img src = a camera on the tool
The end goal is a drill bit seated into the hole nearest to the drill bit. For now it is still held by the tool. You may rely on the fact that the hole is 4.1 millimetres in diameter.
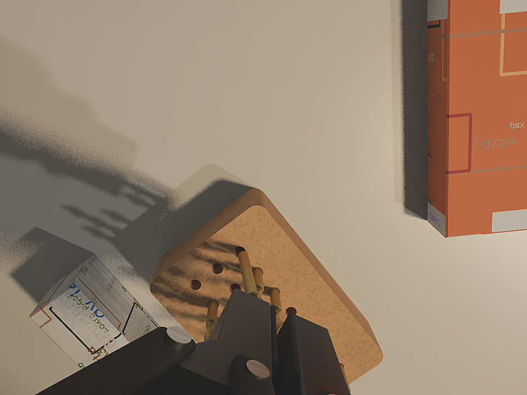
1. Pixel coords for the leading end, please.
(243, 255)

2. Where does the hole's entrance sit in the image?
(239, 252)

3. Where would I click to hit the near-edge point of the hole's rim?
(239, 246)

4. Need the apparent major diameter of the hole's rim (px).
12 px

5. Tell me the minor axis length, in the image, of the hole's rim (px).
11 px

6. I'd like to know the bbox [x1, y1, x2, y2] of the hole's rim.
[233, 246, 245, 257]

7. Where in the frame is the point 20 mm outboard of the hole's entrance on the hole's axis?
(239, 277)

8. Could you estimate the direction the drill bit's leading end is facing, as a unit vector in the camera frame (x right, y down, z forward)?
[-0.13, -0.31, 0.94]

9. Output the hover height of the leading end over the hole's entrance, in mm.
3.1 mm

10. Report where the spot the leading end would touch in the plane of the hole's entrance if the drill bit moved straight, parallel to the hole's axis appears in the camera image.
(243, 251)

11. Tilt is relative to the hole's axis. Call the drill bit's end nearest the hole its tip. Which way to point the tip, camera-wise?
Away from the camera.

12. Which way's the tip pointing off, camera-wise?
Toward the camera.
